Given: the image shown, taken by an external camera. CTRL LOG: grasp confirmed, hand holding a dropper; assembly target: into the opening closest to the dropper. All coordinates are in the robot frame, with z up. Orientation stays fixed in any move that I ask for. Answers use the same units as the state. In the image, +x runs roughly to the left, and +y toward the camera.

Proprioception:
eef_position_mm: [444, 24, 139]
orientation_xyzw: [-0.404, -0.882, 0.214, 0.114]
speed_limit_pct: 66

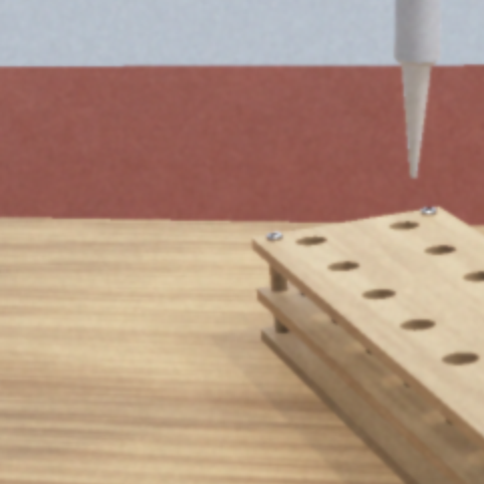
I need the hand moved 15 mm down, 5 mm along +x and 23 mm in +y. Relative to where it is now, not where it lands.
[5, 23, -15]
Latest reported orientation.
[-0.404, -0.882, 0.214, 0.114]
